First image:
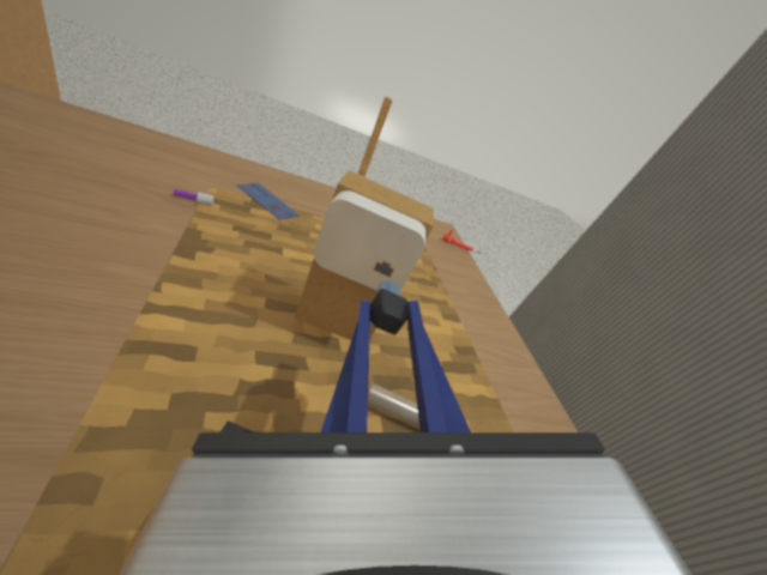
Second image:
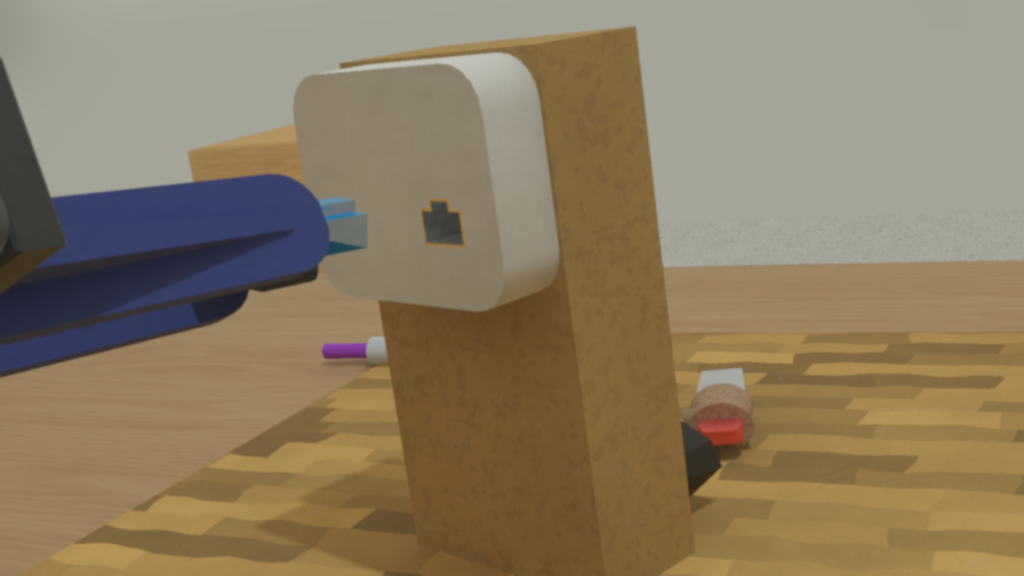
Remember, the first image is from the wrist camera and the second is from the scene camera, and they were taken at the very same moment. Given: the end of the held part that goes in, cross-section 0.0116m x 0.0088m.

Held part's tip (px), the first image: [387, 287]
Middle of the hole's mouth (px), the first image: [383, 269]
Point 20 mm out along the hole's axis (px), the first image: [379, 286]
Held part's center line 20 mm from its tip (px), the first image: [389, 308]
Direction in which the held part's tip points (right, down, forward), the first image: [0.00, -0.54, 0.84]
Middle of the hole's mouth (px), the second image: [442, 227]
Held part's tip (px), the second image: [346, 226]
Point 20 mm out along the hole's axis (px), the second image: [368, 249]
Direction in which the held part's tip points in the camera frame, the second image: [0.62, -0.17, 0.76]
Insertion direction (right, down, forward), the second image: [0.71, -0.25, 0.66]
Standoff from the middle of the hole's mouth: 27.0 mm
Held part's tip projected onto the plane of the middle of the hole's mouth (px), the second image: [450, 198]
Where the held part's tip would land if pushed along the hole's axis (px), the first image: [393, 264]
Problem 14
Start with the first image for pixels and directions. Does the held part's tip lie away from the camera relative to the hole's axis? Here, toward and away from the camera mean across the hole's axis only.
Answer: No
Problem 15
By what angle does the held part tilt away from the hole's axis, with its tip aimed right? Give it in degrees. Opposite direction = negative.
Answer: -8.1
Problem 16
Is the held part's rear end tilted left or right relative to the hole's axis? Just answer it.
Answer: Right
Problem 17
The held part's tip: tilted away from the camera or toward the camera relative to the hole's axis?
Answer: Away
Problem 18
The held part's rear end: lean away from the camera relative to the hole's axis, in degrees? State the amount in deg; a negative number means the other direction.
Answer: -3.9
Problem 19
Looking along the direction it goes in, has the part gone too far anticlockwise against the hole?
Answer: No
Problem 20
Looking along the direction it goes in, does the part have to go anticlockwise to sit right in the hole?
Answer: Yes
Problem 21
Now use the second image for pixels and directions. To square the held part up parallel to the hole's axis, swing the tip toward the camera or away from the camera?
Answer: Toward
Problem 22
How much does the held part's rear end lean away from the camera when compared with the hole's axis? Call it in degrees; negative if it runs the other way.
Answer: -8.2
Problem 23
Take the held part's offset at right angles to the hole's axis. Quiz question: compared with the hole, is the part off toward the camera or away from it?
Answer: Toward it
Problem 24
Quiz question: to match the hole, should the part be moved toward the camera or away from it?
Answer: Away from it
